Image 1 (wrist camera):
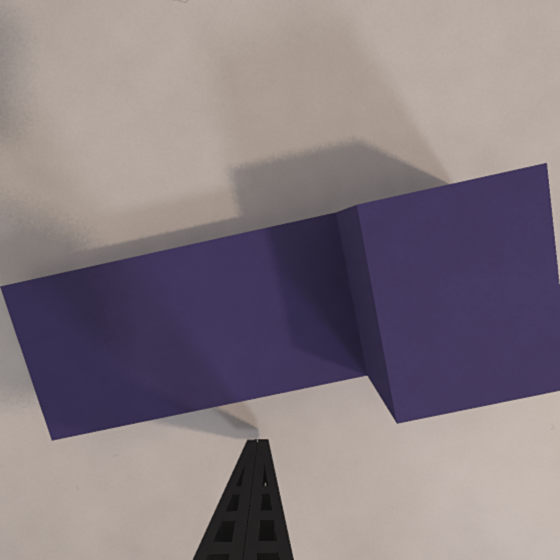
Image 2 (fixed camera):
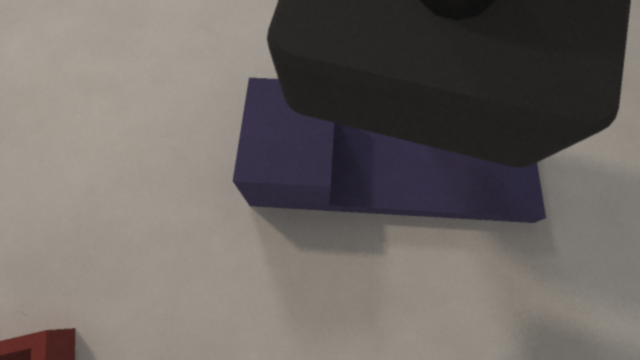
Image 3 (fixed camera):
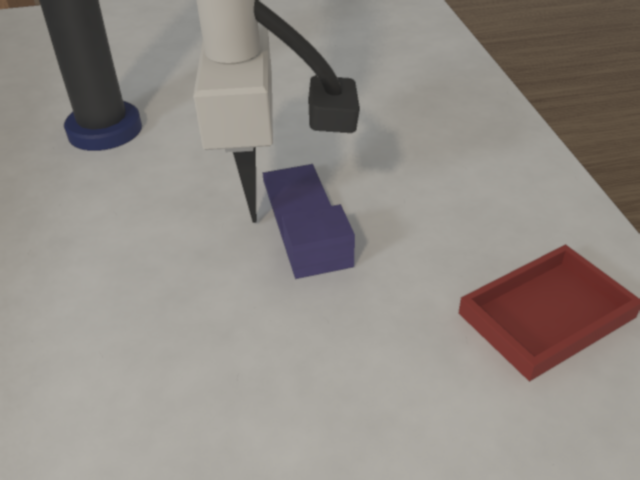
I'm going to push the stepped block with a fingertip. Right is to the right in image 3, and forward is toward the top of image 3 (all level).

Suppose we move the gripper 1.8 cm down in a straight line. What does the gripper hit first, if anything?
The table
